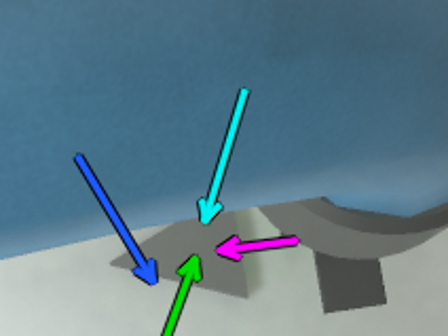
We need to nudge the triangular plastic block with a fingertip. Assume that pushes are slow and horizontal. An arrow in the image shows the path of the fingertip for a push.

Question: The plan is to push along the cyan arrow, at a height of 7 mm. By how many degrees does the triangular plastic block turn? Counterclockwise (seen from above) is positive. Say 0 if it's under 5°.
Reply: -19
